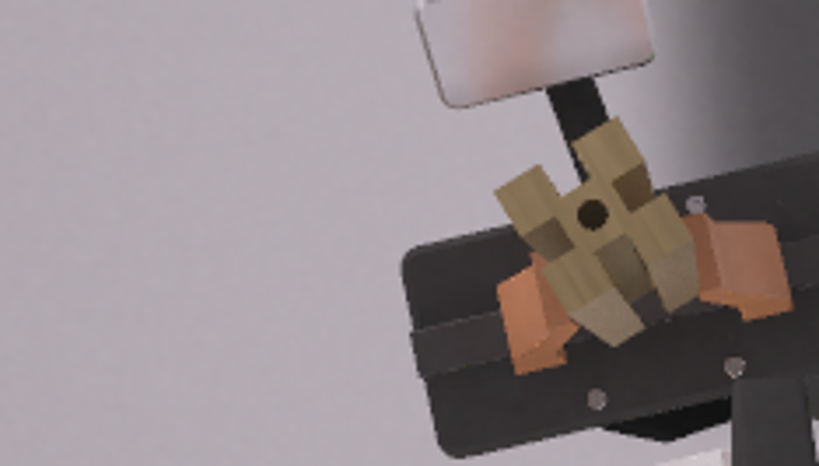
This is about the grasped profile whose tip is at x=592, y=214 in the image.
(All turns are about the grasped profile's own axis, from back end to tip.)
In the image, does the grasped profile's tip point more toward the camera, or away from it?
Toward
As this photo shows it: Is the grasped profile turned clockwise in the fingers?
No
